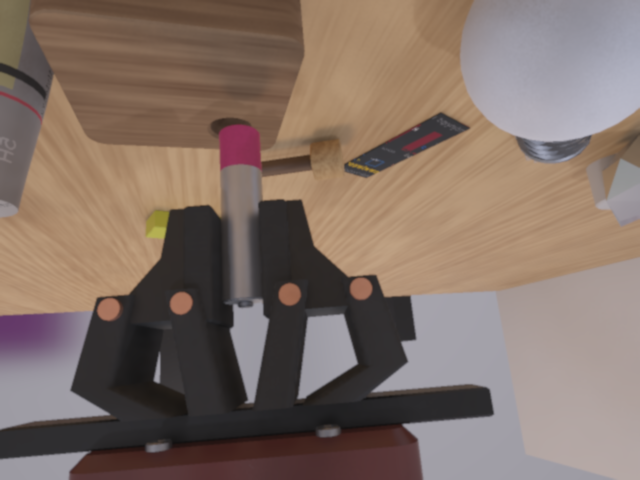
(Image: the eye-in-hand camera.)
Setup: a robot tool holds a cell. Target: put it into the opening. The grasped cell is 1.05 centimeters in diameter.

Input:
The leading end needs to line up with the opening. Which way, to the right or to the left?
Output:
left

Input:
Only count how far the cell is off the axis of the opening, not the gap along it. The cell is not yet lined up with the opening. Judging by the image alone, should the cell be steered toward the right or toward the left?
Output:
Toward the left

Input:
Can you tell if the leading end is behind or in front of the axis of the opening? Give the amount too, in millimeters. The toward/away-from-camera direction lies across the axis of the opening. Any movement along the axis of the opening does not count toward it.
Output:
in front, 14 mm
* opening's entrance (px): (231, 130)
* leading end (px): (239, 133)
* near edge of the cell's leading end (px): (239, 123)
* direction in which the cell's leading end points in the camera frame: [-0.08, -0.97, 0.25]
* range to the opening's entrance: 13.4 cm
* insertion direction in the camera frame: [-0.08, -0.96, 0.25]
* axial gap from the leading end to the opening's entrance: 9 mm
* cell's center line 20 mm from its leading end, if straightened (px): (242, 205)
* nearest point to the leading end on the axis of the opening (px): (232, 157)
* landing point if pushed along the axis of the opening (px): (238, 104)
